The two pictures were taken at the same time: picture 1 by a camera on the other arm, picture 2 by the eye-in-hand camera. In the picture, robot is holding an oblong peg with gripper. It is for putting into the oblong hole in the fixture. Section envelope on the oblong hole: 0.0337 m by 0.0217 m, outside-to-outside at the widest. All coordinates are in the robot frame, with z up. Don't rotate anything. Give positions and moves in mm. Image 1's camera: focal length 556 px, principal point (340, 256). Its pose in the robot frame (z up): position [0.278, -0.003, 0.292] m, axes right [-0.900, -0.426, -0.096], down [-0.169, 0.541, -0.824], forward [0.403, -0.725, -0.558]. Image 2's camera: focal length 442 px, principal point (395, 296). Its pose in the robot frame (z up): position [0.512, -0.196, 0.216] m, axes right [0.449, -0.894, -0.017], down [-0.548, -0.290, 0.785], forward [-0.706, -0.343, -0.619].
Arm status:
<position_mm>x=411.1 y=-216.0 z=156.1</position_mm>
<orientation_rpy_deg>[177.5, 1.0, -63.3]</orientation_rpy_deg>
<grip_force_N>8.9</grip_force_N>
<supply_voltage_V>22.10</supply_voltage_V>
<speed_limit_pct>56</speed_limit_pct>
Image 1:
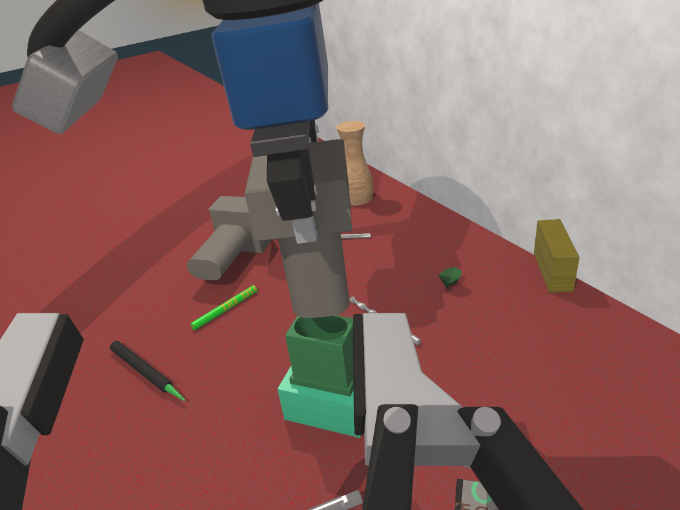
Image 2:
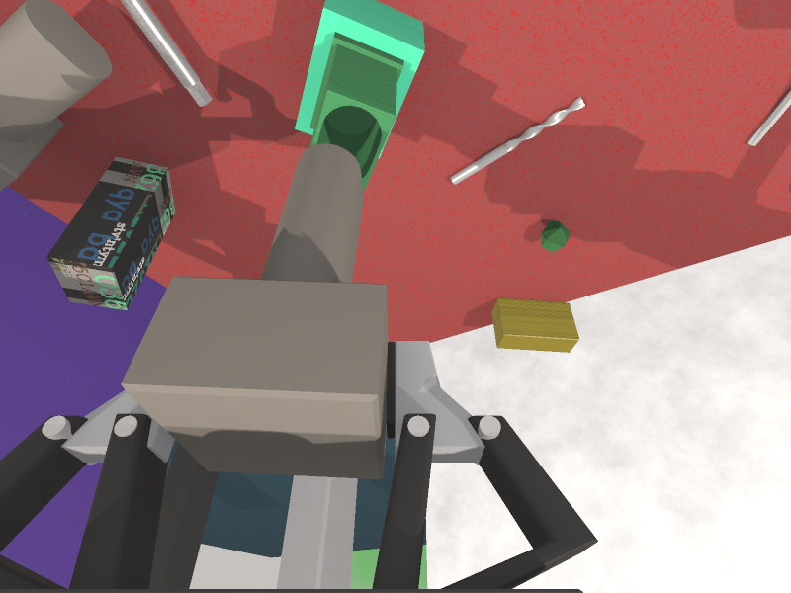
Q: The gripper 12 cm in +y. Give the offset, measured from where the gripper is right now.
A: x=0.0 y=120.0 z=0.0
